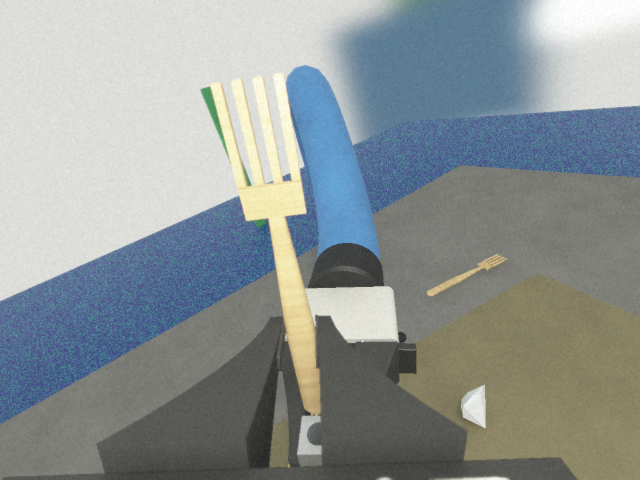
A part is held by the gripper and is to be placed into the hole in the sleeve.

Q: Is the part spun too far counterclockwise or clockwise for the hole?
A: Counterclockwise
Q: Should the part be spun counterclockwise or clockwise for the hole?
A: Clockwise
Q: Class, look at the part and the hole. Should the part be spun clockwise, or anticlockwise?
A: clockwise
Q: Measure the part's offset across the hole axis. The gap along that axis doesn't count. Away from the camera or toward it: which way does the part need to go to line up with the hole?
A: away
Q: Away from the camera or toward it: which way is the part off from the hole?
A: toward
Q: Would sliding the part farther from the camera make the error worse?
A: No
